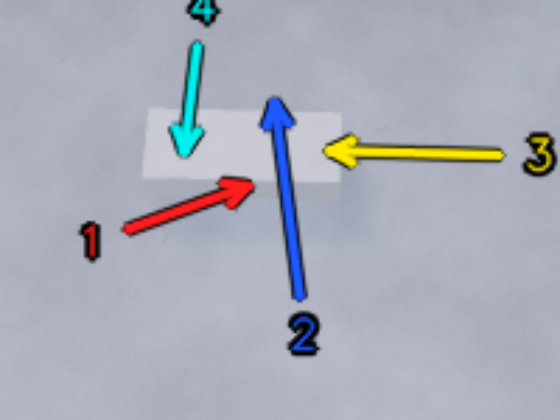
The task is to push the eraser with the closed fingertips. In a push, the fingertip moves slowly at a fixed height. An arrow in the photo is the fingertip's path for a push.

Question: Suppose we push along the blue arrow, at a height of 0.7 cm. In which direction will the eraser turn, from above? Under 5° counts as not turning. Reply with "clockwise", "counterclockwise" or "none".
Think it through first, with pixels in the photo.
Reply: The push goes from [299, 296] to [274, 103].
In the photo, it goes mostly up.
The center of mass is at [243, 154].
The push's line passes right of the center of mass.
Pushing up, right of the center of mass, turns it counterclockwise.
Answer: counterclockwise
